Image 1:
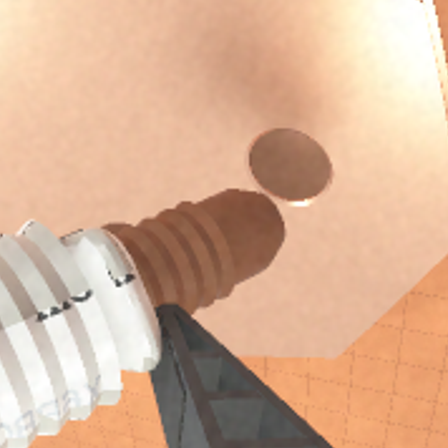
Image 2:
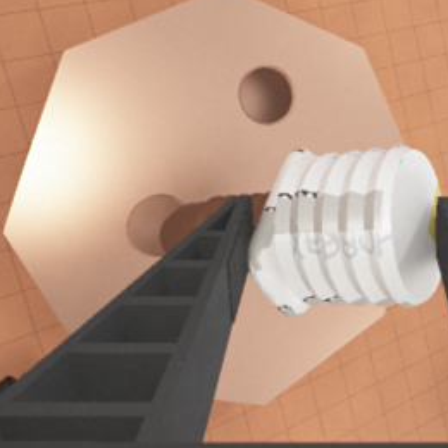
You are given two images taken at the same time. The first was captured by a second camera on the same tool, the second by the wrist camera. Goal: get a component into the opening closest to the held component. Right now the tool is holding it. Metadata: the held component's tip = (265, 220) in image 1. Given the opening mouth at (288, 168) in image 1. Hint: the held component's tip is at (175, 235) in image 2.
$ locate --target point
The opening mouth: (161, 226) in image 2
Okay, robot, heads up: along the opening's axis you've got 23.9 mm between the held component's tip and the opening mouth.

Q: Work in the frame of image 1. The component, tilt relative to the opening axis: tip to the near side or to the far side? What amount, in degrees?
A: Near side, 11°
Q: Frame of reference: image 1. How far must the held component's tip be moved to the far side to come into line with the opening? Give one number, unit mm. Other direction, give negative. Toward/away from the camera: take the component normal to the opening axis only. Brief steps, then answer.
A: Image 1: tip at (265, 220), opening at (288, 168)
Image 2: tip at (175, 235), opening at (161, 226)
Let g be the gap along the axis, d the offset away from image 1's camera, and s the offset to the right in image 1
s ≈ -0.1 mm
In image 1 it looks 13.4 mm out along the axis: 0.58 g + 0.82 d = 13.4
In image 2 it looks 0.4 mm across the axis (down is positive): -0.91 d + 0.41 s = 0.4
Solving: g = 23.8 mm, d = -0.5 mm
Answer: 0.5
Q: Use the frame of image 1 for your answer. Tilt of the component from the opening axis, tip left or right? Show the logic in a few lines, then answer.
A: Tip at (265, 220)
50 mm back along its center line: (85, 306)
If it were straight, that would be at (197, 370)
The difference has a component of 133.9 px left
At about 4.89 px/mm, that's 133.9 / 4.89 = 27.4 mm
Its back end leans asin(27.4 / 50) = 33° that way, so its tip points right
Answer: Right
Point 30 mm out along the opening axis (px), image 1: (258, 236)
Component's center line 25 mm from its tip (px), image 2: (236, 233)
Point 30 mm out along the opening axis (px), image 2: (179, 236)
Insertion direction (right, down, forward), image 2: [-0.47, -0.02, 0.88]
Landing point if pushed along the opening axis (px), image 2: (161, 228)
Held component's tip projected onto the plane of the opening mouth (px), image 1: (288, 167)
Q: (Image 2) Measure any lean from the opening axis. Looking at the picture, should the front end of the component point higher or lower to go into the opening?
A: higher
